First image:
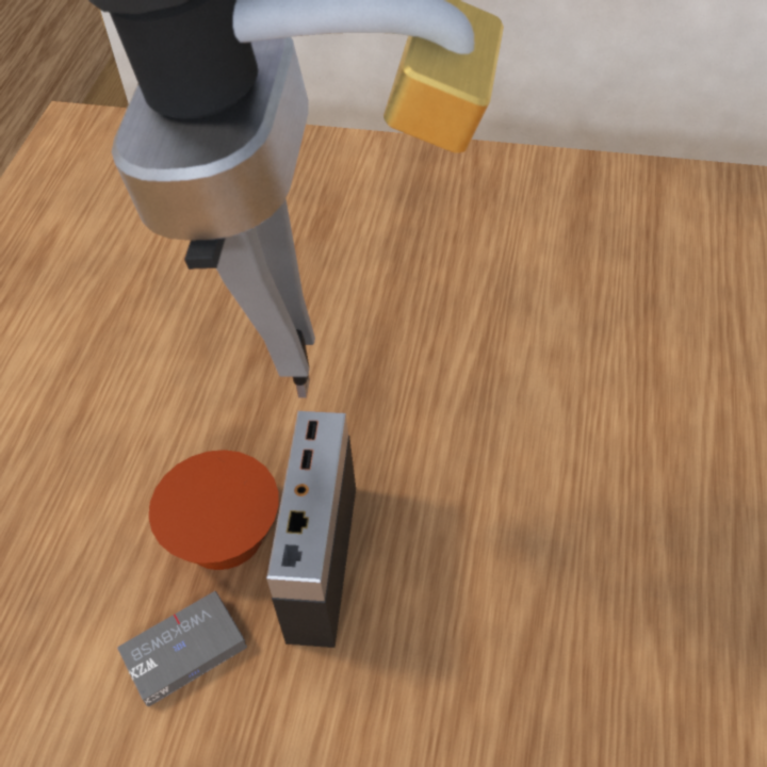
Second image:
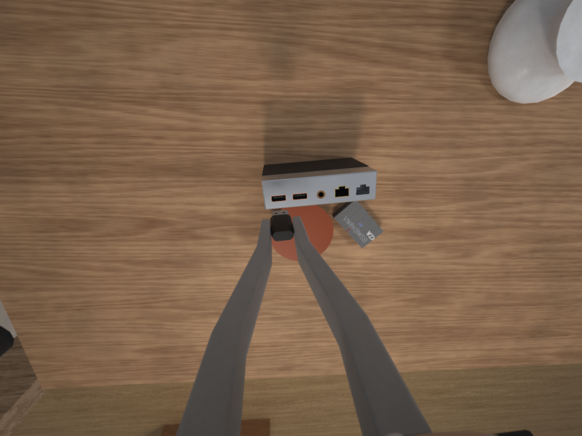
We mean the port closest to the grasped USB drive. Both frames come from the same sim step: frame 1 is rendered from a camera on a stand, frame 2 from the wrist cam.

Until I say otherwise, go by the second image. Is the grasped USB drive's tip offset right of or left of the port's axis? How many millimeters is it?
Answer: 0.0 mm
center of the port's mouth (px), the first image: [311, 430]
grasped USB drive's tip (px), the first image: [304, 388]
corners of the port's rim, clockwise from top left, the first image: [309, 420], [317, 421], [314, 439], [305, 439]
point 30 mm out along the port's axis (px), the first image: [306, 397]
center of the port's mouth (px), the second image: [278, 198]
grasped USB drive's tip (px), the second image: [279, 213]
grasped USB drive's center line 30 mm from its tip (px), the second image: [282, 229]
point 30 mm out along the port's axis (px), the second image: [279, 209]
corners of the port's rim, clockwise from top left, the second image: [271, 196], [285, 195], [285, 200], [271, 201]
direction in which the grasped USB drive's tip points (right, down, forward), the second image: [-0.09, -0.35, 0.93]
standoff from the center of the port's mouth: 37.1 mm
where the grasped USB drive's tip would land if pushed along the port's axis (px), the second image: [278, 198]
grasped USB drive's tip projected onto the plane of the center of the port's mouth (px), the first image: [311, 430]
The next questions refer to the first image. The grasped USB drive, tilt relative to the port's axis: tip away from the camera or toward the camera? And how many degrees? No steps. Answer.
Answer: away, 1°
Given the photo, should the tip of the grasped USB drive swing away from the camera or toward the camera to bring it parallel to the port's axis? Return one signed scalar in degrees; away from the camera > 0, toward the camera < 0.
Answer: -1
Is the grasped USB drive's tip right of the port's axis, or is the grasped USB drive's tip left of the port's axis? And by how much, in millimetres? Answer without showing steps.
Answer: left, 0.2 mm
